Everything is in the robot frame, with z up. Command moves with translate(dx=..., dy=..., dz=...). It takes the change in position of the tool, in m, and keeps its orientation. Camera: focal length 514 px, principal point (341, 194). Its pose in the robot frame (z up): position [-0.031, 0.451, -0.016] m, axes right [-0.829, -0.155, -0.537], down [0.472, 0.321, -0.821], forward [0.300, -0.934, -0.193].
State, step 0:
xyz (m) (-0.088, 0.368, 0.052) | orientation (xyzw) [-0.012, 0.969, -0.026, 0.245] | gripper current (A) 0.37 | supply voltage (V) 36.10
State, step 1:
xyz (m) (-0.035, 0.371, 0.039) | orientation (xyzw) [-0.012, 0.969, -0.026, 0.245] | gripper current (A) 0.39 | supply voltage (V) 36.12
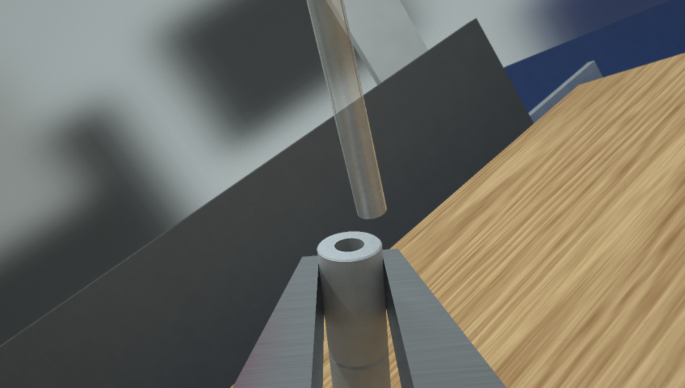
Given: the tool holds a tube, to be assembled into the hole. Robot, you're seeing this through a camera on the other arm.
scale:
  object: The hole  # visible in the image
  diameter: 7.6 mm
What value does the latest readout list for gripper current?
0.39 A
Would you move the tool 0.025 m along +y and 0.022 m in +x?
translate(dx=0.022, dy=0.025, dz=0.000)
